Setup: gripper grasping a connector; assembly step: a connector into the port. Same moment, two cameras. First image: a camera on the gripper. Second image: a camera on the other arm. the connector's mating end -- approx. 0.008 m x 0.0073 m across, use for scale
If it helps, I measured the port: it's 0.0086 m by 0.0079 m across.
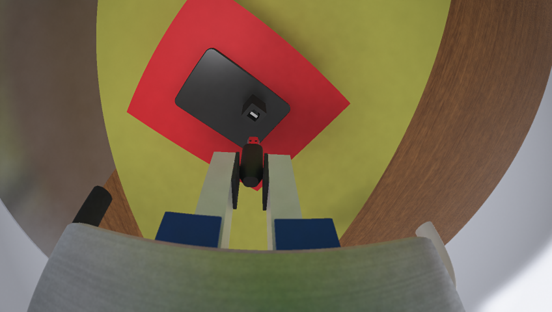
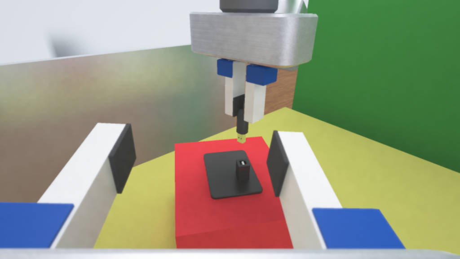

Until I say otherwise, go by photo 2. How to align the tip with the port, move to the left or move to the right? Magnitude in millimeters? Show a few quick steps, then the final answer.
Tip at (241, 141), port at (243, 162)
Gap along the axis ≈ 32.5 mm
Pushed straight in, it lands at (240, 164)
Its miss has a component of 2.3 px to the left
Scale that way ≈ 0.81 px/mm
Offset = 2.3 / 0.81 = 2.8 mm
=> 2.8 mm right
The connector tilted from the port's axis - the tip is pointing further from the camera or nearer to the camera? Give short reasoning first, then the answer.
If it were straight, the connector would be seen about 59° from end-on
It's seen about 61° from end-on
Its tail end leans 61 - 59 = 2° further from the camera, so its tip points nearer to the camera
=> Nearer
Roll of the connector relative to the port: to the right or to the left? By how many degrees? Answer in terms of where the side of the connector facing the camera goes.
36 degrees right
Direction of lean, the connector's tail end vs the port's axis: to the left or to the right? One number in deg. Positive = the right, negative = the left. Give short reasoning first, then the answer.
Tip at (241, 141)
30 mm back along its center line: (242, 117)
If it were straight, that would be at (243, 118)
The difference has a component of 0.3 px to the left
At about 0.91 px/mm, that's 0.3 / 0.91 = 0.3 mm
Its tail end leans asin(0.3 / 30) = 1° that way, so its tip points to the right
=> -1
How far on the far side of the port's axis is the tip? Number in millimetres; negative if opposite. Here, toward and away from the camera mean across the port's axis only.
-3.7
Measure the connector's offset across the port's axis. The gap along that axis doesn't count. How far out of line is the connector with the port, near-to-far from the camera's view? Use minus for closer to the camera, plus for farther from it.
-3.7 mm
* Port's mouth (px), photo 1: (253, 115)
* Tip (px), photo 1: (253, 141)
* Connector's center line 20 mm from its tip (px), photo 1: (252, 158)
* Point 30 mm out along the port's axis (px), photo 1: (253, 133)
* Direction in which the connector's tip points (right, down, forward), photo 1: [-0.05, -0.55, 0.83]
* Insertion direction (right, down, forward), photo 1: [-0.08, -0.57, 0.82]
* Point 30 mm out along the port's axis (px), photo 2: (244, 141)
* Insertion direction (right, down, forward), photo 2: [-0.02, 0.88, 0.47]
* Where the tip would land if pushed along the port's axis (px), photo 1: (253, 120)
